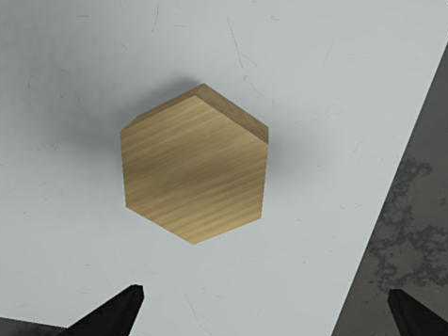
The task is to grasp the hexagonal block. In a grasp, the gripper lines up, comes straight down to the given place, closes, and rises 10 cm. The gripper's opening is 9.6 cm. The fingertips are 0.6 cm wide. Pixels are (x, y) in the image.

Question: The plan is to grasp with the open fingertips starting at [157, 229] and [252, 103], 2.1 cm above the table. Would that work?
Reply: Yes.
